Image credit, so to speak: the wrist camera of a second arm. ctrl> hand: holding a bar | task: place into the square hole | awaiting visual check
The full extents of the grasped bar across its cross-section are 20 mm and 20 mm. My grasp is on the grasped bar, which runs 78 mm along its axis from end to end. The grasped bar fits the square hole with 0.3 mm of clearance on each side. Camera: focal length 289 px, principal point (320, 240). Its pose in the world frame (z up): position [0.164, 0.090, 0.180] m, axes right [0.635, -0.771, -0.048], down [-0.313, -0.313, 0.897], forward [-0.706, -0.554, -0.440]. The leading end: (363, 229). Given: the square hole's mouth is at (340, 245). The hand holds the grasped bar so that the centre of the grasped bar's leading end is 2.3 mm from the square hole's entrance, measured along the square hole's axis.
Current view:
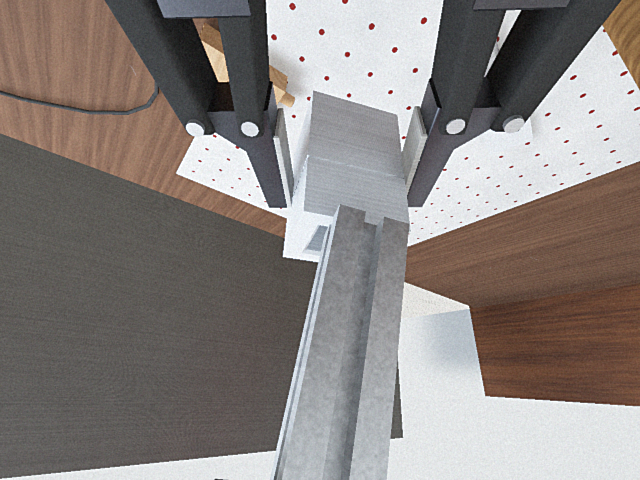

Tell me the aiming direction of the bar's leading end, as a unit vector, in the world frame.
[0.12, -0.11, -0.99]
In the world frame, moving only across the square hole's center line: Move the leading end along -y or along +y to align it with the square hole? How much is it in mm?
-y, 6.0 mm
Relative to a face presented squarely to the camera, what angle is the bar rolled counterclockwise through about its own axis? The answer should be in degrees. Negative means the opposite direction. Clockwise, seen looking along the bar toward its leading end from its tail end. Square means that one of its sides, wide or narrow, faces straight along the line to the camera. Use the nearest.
-14
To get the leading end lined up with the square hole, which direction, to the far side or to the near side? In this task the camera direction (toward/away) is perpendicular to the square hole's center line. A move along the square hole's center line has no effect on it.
Far side
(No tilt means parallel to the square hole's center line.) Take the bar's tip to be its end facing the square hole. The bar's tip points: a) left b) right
b
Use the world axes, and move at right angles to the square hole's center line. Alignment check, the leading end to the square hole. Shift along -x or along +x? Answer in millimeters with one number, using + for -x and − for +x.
+16.7
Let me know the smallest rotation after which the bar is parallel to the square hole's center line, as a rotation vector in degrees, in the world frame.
[6, 8, 0]
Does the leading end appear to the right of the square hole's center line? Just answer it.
Yes
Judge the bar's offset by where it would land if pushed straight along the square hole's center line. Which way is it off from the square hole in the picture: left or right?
Right
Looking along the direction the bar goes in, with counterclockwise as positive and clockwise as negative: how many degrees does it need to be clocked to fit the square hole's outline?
-5°
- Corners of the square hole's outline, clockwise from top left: (320, 227), (379, 237), (355, 260), (305, 252)
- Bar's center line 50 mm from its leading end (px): (332, 417)
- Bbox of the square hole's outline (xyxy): [305, 227, 379, 260]
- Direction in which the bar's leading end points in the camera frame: [0.20, -0.89, 0.41]
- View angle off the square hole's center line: 64°
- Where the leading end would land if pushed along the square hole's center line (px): (363, 222)
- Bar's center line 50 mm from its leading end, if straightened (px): (369, 423)
